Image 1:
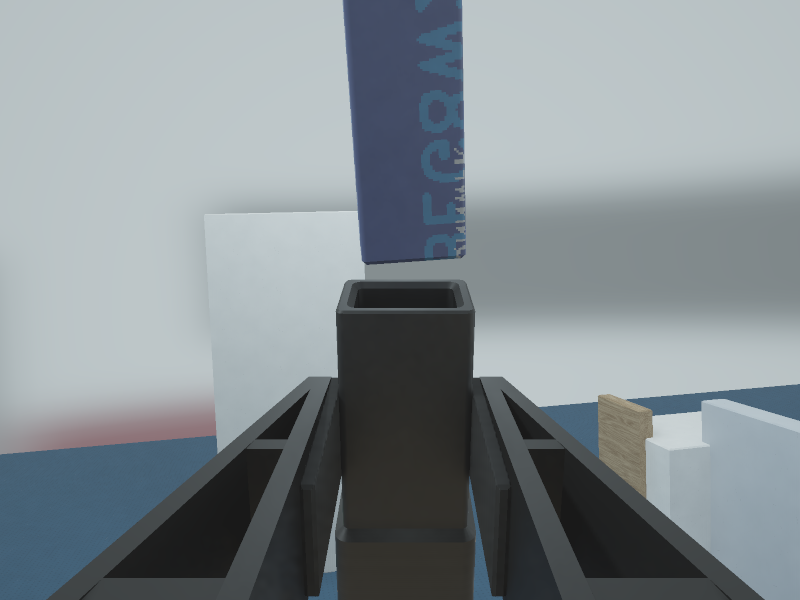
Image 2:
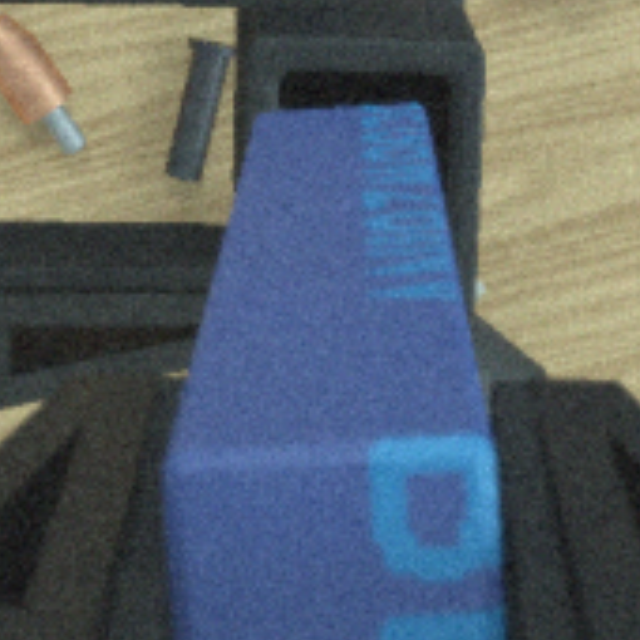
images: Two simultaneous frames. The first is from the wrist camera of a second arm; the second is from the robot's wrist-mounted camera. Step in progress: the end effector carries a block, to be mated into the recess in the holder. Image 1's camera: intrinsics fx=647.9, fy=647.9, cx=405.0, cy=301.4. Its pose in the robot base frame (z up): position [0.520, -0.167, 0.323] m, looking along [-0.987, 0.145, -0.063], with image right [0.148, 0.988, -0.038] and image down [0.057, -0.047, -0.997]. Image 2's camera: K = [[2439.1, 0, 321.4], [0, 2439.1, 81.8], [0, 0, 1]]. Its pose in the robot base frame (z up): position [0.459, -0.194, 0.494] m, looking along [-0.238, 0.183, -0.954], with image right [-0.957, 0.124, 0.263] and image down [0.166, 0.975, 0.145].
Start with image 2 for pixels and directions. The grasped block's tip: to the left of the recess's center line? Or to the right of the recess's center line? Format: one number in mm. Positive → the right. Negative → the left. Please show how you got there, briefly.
Leading end at (346, 215), recess at (362, 181)
Gap along the axis ≈ 7.6 mm
Pushed straight in, it lands at (343, 192)
Its miss has a component of 19.1 px to the left
Scale that way ≈ 13.0 px/mm
Offset = 19.1 / 13.0 = 1.5 mm
Answer: -1.5
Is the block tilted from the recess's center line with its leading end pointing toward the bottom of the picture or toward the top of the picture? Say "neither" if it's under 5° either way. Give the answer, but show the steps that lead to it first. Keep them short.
Leading end at (346, 215)
50 mm back along its center line: (343, 391)
If it were straight, that would be at (369, 434)
The difference has a component of 42.4 px toward the top of the picture
At about 17.88 px/mm, that's 42.4 / 17.88 = 2.4 mm
Its rear end leans asin(2.4 / 50) = 3° that way, so its leading end points toward the bottom of the picture
Answer: neither
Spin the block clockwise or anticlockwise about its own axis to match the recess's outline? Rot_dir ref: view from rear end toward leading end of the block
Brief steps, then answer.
Across its leading end, its midline runs from (270, 219) to (422, 210)
Matched to the recess, that would run from (269, 212) to (422, 217)
So it's rolled about 5° anticlockwise
Answer: clockwise
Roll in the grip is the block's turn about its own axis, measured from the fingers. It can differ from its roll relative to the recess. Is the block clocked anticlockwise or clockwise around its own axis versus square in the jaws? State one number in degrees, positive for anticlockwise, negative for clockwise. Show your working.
Across its leading end, its midline runs from (270, 219) to (422, 210)
Square in the fingers, that would run from (269, 214) to (422, 216)
So it's rolled about 4° anticlockwise
Answer: 4
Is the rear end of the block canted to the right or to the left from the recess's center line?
left
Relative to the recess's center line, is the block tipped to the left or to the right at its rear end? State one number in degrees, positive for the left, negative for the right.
2
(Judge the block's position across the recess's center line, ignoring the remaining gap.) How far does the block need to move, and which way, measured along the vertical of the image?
0.8 mm toward the top
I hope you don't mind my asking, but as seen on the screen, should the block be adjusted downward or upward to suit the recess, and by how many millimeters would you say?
Upward, 0.8 mm
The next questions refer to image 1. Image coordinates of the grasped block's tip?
(410, 252)
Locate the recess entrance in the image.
(405, 293)
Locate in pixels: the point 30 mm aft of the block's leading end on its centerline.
(402, 55)
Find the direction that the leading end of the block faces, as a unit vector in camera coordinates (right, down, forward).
[0.05, 0.94, 0.33]
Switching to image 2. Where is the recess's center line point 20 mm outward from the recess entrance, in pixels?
(372, 245)
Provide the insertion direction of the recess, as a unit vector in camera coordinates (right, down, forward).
[-0.02, -0.18, 0.98]
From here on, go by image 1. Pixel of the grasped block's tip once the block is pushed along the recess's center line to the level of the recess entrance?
(410, 296)
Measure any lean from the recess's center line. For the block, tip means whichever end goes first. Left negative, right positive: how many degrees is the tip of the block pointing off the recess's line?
3°
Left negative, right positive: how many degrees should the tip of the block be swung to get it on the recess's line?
-3°
